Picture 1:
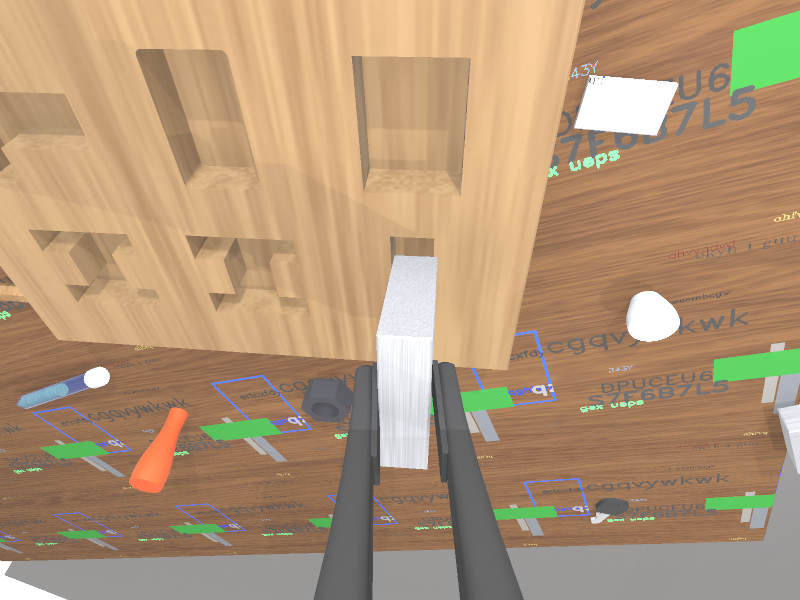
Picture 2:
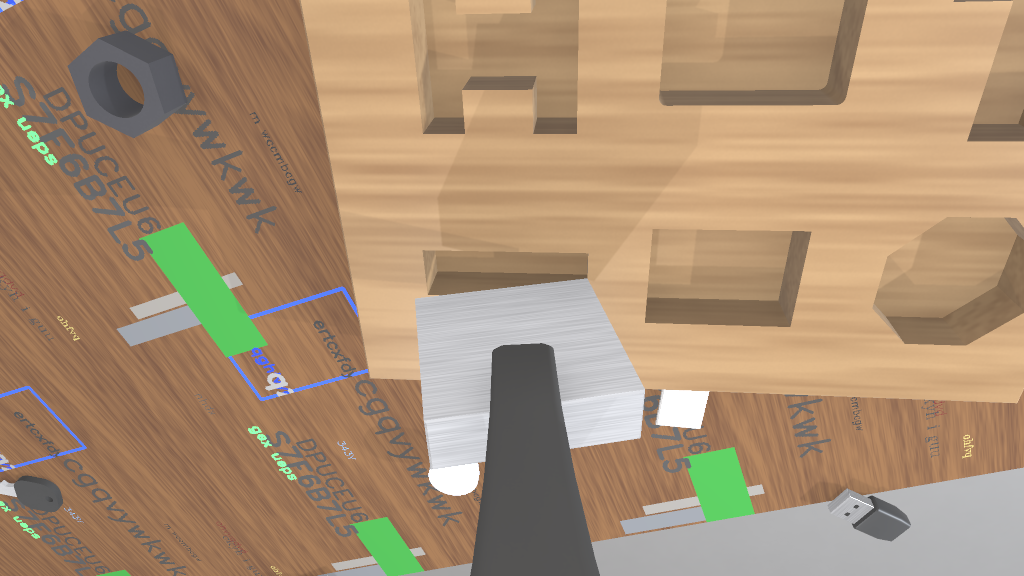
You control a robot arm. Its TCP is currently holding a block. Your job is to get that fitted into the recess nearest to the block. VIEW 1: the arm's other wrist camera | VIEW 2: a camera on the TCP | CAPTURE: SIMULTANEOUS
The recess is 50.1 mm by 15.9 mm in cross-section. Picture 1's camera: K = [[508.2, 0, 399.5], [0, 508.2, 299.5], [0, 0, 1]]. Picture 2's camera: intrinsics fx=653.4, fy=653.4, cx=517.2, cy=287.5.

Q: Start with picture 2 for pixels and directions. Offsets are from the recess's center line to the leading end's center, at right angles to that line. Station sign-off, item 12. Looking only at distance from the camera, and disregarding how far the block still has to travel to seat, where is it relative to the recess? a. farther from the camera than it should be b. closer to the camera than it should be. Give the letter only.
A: a
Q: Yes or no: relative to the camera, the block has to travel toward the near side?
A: Yes
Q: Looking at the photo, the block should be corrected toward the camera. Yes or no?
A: Yes
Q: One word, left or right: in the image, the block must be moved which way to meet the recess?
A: left
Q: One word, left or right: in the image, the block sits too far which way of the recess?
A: right
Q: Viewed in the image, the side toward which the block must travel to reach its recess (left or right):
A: Left
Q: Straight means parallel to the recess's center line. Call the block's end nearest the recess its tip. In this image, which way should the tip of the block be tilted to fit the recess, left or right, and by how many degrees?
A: Right, 15 degrees
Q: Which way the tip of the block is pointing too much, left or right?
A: It points too much to the left.
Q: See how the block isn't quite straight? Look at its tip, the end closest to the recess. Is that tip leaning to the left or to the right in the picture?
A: Left
